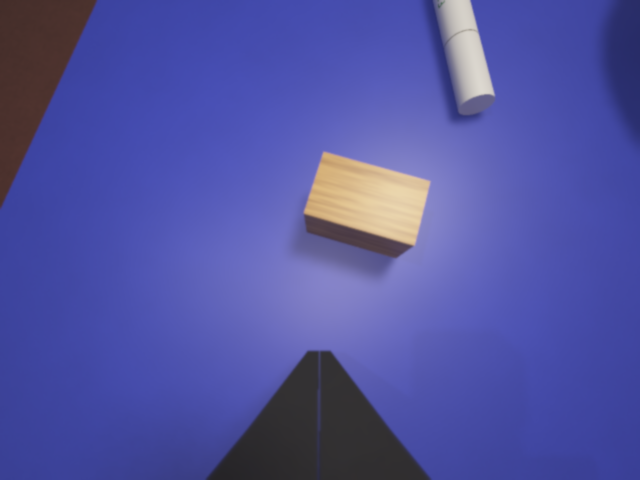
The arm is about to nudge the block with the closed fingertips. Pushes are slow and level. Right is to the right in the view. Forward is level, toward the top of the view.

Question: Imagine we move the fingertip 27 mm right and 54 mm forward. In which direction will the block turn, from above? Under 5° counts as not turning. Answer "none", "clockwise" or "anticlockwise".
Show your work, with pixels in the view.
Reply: The push goes from (319, 362) to (384, 222).
In the view, it goes mostly up.
The center of mass is at (362, 209).
The push's line passes right of the center of mass.
Pushing up, right of the center of mass, turns it counterclockwise.
Answer: anticlockwise
